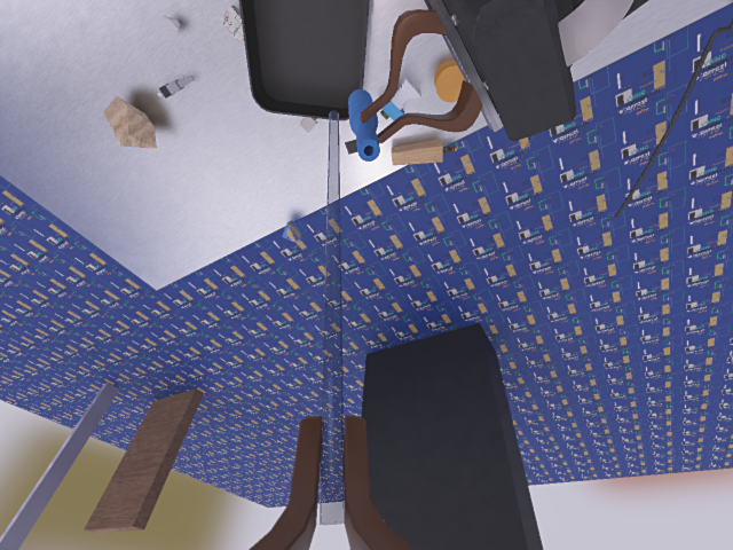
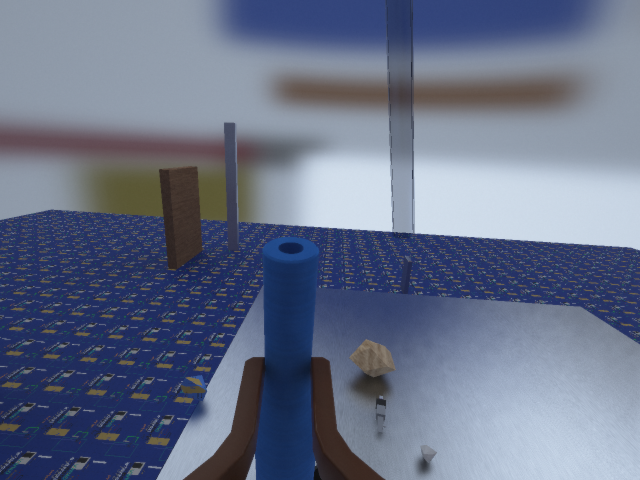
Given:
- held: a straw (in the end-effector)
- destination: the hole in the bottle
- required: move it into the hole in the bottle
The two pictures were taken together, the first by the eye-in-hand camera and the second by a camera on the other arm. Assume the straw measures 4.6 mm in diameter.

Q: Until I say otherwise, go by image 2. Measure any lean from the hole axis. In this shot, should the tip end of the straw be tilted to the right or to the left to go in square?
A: It should be tilted to the left.
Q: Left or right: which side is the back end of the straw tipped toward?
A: Left
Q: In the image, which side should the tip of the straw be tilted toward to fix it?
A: Left
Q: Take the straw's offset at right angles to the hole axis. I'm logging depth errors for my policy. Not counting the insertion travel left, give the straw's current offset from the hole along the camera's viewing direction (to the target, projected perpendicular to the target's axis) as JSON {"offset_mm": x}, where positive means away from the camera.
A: {"offset_mm": 7.0}
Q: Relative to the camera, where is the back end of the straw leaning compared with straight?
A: Away from the camera
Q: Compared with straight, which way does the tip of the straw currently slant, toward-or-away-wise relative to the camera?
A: Toward the camera
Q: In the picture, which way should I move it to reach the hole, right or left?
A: left
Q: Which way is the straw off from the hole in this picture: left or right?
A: right
